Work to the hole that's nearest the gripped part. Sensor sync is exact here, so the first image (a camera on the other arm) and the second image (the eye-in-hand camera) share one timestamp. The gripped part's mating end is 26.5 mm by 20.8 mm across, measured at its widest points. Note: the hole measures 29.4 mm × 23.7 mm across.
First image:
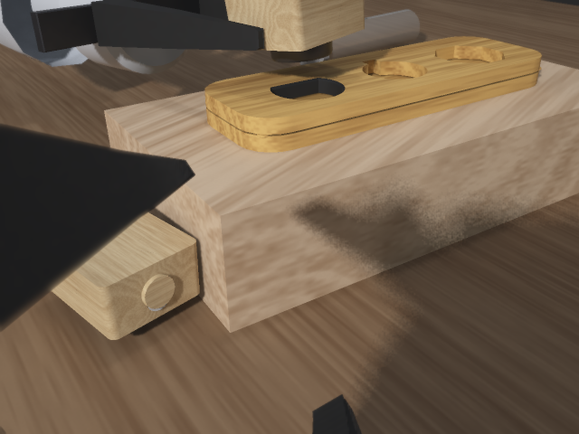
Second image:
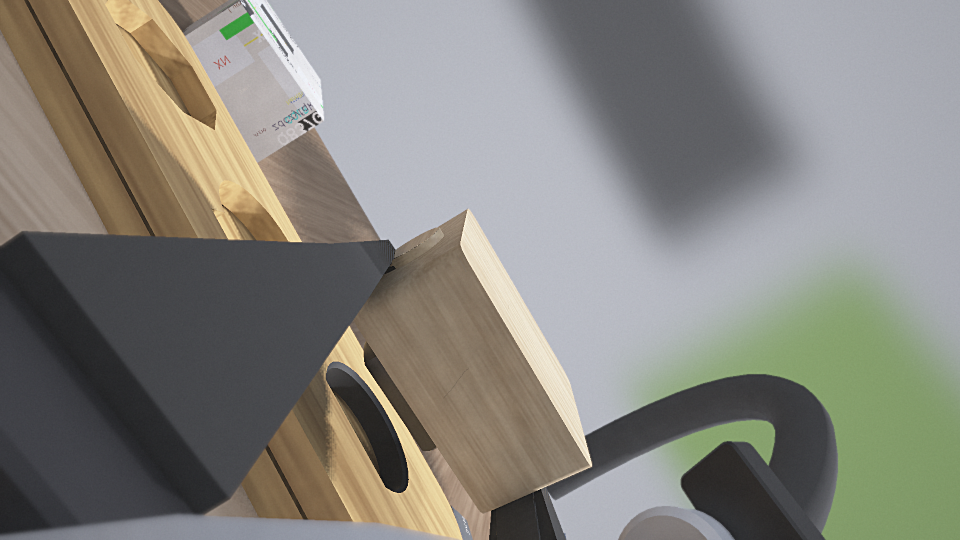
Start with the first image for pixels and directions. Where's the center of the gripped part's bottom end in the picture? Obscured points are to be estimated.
[301, 55]
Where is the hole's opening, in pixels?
[307, 88]
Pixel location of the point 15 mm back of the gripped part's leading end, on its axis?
[298, 18]
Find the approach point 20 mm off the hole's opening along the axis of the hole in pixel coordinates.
[307, 39]
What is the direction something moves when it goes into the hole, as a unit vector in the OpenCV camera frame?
[0.02, 0.87, 0.49]
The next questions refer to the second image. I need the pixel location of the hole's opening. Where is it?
[369, 425]
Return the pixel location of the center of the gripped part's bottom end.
[399, 391]
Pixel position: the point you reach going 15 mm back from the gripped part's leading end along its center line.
[463, 357]
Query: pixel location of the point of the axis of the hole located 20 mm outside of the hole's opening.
[448, 377]
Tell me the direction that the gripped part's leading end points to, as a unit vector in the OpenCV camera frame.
[-0.87, 0.47, 0.15]
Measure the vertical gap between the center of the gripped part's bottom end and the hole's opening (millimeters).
11.4
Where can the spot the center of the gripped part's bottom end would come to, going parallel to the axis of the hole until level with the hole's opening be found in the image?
[351, 420]
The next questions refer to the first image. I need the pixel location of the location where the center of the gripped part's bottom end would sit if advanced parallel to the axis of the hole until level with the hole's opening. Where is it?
[302, 82]
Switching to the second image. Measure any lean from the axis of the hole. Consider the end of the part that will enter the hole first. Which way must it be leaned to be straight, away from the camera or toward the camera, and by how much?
Toward the camera, 6°
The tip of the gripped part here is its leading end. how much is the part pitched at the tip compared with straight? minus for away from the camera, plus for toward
-6°
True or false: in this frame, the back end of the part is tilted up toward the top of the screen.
False
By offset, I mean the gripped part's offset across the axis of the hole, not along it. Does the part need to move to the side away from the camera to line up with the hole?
Yes
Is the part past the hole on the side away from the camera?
No
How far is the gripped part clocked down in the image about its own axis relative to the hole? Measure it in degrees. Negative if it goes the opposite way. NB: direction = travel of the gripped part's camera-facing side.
19
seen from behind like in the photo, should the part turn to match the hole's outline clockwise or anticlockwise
clockwise
